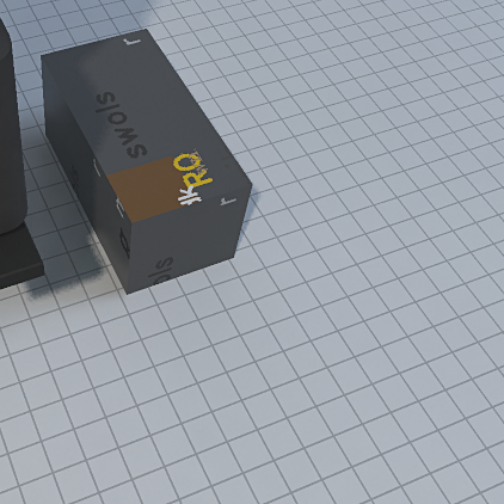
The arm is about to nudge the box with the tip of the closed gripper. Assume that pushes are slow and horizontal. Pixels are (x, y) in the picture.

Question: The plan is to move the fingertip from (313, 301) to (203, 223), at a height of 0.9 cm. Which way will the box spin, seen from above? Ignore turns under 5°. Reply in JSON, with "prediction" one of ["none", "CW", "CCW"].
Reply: {"prediction": "none"}

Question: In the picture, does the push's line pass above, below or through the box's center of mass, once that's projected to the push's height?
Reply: Through it
